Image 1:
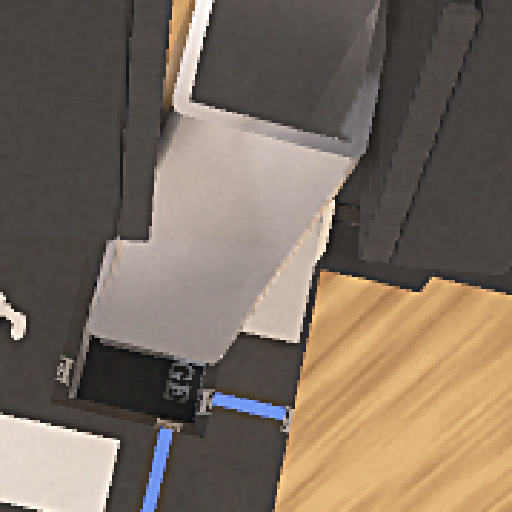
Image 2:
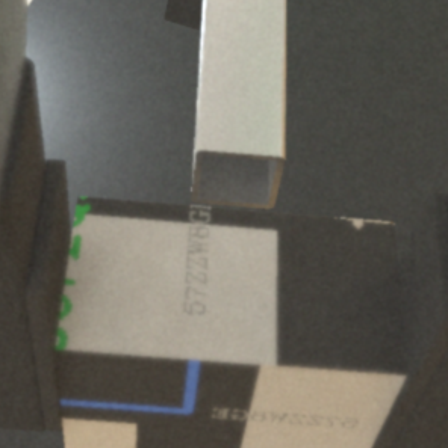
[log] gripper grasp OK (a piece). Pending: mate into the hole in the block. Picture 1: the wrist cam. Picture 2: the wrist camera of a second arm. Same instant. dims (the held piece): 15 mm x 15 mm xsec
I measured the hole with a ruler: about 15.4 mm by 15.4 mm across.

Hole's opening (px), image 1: (144, 345)
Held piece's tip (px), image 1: (167, 284)
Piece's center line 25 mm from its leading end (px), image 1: (201, 217)
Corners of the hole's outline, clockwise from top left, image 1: (96, 271), (220, 298), (193, 421), (66, 393)
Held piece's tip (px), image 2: (236, 180)
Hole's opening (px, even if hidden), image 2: (222, 281)
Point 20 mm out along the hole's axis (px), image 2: (226, 188)
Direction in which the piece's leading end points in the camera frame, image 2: [-0.04, 0.89, -0.45]
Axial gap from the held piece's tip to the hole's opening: 20.7 mm
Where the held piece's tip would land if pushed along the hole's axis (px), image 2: (233, 276)
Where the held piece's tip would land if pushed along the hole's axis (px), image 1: (159, 335)
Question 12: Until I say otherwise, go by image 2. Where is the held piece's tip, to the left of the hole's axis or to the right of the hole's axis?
Right
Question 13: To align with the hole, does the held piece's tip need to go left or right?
Left
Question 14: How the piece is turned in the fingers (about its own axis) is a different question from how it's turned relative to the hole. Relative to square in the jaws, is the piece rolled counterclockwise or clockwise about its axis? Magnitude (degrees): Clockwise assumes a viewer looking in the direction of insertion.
8.1° clockwise
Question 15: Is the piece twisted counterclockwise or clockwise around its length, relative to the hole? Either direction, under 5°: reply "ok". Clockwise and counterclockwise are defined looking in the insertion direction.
ok
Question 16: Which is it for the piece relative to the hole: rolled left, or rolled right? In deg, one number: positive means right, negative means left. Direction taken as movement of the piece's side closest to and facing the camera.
0.1
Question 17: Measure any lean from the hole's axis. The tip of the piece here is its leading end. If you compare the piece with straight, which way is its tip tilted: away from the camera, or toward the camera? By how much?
Away from the camera, 5.2 degrees
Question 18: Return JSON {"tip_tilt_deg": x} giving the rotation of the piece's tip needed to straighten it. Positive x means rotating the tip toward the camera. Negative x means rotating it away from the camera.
{"tip_tilt_deg": 5.2}
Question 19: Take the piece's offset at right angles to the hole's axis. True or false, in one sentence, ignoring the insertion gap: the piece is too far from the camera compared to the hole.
False, it is not too far from the camera.
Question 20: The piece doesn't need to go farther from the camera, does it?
Yes, it does.
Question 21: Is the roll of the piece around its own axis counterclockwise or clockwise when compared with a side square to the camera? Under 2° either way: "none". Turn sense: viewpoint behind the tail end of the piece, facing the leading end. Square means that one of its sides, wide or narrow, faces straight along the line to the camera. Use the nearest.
Counterclockwise
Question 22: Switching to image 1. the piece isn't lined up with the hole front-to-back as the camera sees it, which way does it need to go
forward, toward the camera
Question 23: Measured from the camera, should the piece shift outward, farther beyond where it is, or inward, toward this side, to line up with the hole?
Inward
